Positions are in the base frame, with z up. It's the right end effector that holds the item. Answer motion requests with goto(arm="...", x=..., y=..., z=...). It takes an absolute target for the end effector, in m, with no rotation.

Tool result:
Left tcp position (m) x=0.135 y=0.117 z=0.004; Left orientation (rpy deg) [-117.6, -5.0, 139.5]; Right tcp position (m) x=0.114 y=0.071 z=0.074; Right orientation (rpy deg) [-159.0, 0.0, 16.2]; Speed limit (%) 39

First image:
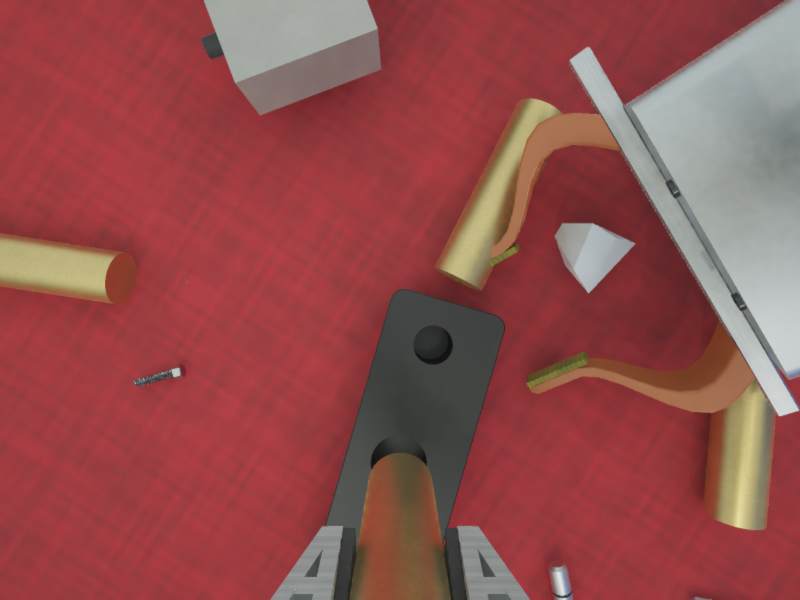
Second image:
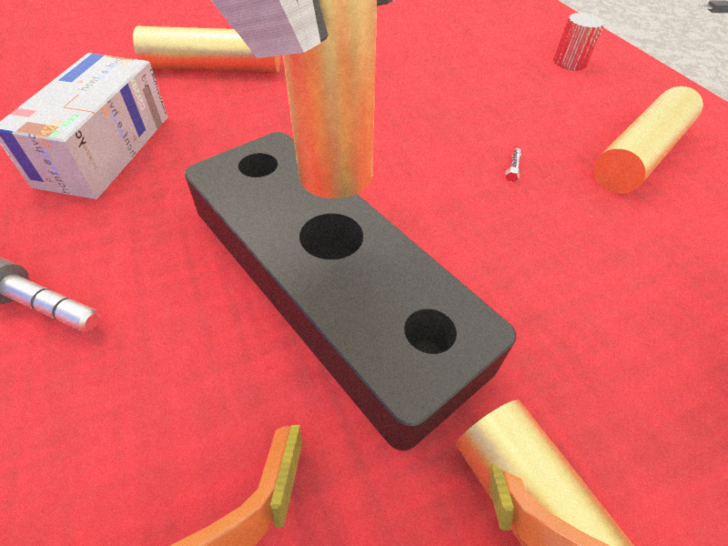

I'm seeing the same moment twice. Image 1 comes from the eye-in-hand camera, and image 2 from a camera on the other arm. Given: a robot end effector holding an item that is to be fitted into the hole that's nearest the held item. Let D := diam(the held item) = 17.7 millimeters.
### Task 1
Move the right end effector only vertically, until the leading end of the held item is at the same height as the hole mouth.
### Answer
goto(arm="right", x=0.114, y=0.071, z=0.051)
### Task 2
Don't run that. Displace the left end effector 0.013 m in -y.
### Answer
goto(arm="left", x=0.135, y=0.104, z=0.004)
